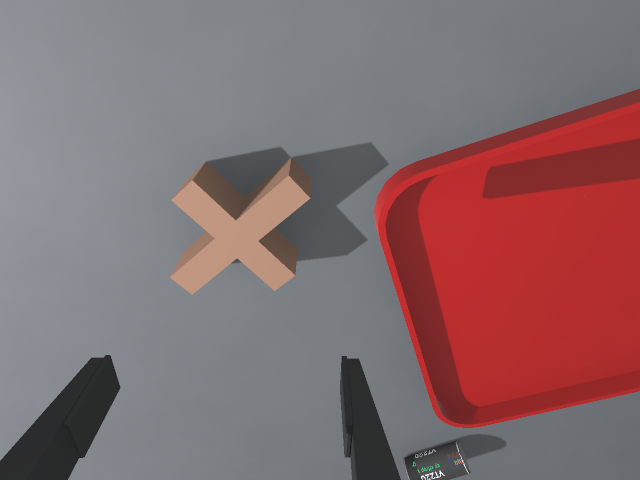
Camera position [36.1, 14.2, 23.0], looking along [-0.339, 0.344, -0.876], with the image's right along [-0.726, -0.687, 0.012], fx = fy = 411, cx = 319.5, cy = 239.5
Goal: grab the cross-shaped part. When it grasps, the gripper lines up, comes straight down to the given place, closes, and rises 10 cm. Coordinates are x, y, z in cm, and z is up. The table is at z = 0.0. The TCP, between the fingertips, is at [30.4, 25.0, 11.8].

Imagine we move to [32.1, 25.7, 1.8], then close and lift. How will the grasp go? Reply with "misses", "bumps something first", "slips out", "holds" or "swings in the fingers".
holds

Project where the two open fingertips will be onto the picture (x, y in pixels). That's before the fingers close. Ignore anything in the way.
[156, 230] and [301, 231]
